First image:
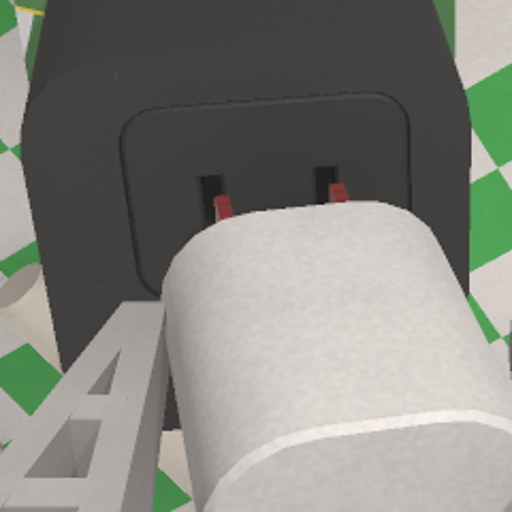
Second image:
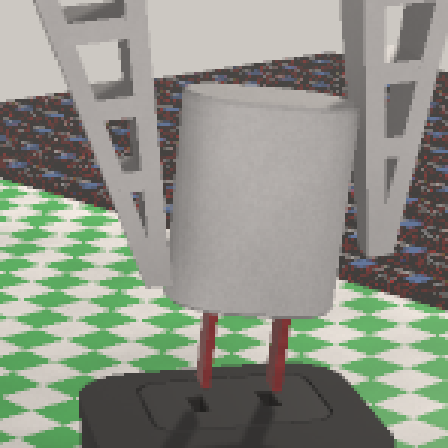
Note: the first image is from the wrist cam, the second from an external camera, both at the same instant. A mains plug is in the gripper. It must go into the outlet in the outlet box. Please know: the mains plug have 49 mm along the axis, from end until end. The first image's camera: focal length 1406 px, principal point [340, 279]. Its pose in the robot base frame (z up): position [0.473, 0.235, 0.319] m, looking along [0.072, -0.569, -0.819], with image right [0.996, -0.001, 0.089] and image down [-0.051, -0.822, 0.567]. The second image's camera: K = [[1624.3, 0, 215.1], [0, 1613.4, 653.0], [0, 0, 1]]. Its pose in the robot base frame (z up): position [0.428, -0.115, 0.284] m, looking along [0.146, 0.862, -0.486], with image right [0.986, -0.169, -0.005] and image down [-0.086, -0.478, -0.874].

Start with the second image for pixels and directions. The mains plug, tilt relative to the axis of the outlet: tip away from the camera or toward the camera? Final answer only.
toward
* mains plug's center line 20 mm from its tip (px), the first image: [313, 315]
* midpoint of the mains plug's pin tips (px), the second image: [238, 385]
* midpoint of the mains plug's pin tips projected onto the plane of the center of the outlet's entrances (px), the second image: [238, 400]
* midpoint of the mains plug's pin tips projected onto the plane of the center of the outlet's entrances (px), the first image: [278, 199]
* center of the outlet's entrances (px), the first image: [270, 201]
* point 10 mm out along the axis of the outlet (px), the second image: [233, 346]
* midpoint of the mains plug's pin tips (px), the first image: [279, 212]

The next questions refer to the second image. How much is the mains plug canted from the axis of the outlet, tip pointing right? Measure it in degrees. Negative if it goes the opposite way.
-6

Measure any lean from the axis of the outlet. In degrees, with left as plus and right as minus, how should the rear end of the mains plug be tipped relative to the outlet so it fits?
+6°
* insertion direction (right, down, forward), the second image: [0.00, 0.87, 0.49]

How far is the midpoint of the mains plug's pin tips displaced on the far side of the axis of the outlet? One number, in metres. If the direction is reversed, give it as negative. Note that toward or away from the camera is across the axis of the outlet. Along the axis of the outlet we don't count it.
0.0004

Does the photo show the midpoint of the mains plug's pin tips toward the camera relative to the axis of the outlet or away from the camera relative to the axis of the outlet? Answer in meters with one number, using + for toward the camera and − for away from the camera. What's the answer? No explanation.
-0.0004
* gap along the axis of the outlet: 0.0028 m

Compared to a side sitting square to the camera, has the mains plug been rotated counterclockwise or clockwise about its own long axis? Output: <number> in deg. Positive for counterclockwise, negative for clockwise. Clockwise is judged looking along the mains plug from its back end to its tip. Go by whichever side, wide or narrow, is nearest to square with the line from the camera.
13
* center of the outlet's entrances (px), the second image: [233, 401]
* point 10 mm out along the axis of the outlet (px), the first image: [274, 250]

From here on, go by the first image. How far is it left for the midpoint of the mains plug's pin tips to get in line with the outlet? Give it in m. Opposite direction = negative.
0.0009

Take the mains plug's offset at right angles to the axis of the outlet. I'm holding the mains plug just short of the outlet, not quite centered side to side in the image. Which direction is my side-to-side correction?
Leftward.
